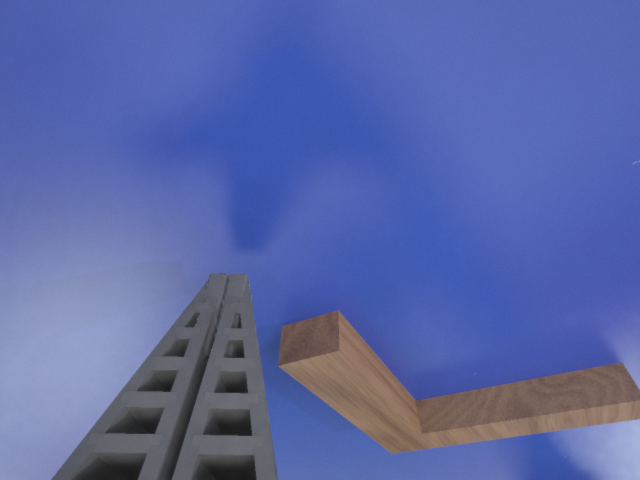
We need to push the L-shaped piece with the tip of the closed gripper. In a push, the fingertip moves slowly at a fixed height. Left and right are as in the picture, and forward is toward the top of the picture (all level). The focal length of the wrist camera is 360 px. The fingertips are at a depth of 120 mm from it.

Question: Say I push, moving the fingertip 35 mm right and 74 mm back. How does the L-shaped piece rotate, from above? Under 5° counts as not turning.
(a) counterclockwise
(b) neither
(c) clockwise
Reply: a

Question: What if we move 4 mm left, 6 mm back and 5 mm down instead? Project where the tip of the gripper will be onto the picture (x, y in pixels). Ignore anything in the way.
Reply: (225, 291)

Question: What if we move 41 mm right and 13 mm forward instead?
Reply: (358, 265)

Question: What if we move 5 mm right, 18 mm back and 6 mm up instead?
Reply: (252, 336)

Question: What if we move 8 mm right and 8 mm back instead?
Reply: (259, 304)

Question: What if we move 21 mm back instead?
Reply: (242, 325)

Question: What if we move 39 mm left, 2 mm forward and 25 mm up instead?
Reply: (78, 356)

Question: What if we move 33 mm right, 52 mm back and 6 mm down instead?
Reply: (328, 352)
